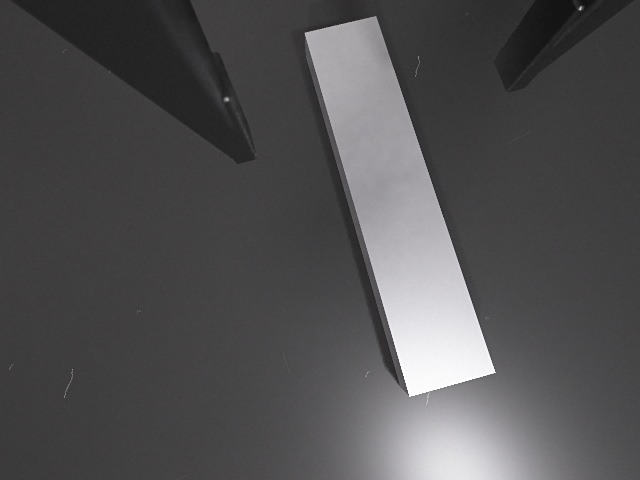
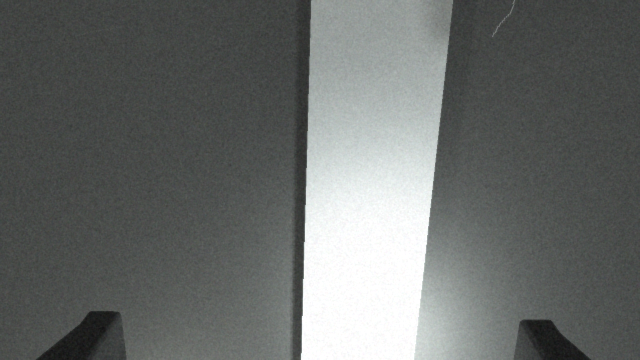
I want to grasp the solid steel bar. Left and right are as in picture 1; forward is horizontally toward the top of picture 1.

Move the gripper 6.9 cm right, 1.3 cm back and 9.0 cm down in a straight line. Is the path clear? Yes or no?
No
